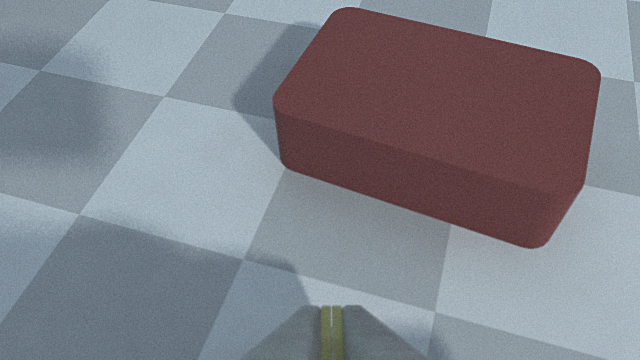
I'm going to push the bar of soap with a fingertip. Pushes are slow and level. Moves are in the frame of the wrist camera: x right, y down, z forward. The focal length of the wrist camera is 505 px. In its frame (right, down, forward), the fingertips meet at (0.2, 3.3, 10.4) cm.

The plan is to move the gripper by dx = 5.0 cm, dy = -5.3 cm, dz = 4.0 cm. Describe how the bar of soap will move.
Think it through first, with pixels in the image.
The push goes from (332, 341) to (502, 109).
In the image, it goes mostly up.
The center of mass is at (431, 116). Projected to the push's height, it's at (433, 107).
The push's line passes right of the center of mass.
Pushing up, right of the center of mass, turns it counterclockwise.
Answer: It slides, and turns counterclockwise by about 40° (seen from above).

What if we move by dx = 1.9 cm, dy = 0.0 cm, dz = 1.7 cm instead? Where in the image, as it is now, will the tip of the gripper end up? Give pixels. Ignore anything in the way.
(408, 319)

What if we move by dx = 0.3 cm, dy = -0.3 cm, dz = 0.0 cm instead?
(344, 324)
